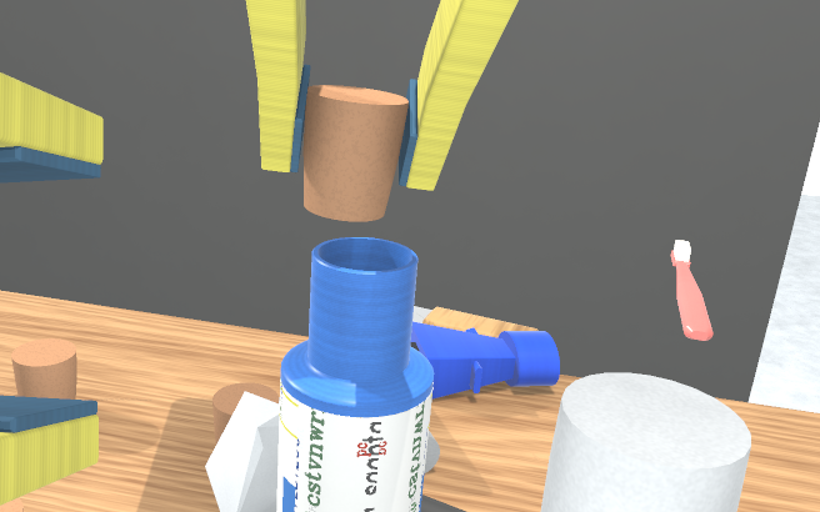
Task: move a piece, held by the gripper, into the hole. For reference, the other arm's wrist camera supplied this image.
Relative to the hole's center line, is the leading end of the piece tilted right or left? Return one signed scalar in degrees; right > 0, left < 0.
-3
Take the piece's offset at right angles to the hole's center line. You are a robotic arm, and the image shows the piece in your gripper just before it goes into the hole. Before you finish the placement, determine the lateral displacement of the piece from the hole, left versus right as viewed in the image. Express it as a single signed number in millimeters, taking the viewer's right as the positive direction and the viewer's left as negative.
-6 mm
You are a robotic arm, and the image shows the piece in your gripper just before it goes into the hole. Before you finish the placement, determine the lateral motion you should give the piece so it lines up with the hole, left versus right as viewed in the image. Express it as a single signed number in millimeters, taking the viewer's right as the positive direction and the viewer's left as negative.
+6 mm
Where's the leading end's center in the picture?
[344, 208]
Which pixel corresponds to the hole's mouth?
[365, 253]
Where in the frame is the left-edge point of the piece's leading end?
[304, 204]
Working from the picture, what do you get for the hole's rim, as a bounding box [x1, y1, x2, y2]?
[317, 238, 411, 270]
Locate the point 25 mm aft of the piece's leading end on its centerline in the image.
[355, 113]
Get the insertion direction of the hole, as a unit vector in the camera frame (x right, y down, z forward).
[-0.06, 0.94, 0.34]
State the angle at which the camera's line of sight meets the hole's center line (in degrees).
70 degrees
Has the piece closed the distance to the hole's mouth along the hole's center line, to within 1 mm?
no
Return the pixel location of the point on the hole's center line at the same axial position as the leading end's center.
[368, 208]
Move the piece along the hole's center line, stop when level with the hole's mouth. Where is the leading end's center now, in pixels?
[341, 254]
